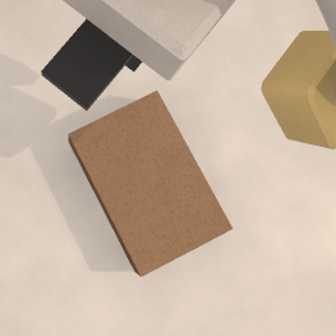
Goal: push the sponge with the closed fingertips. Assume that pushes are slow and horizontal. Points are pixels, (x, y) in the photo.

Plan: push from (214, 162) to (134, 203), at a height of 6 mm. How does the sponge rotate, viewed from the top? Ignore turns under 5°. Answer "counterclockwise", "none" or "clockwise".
clockwise
